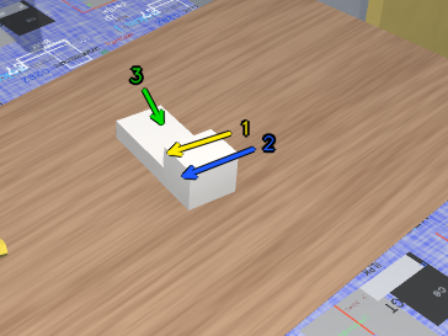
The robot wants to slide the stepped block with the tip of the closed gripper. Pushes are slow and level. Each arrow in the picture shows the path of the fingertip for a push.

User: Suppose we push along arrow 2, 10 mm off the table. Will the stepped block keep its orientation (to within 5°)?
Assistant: No

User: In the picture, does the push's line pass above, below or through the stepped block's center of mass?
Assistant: Below it

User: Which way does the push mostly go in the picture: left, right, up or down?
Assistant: left

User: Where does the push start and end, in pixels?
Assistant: From (253, 149) to (184, 175)
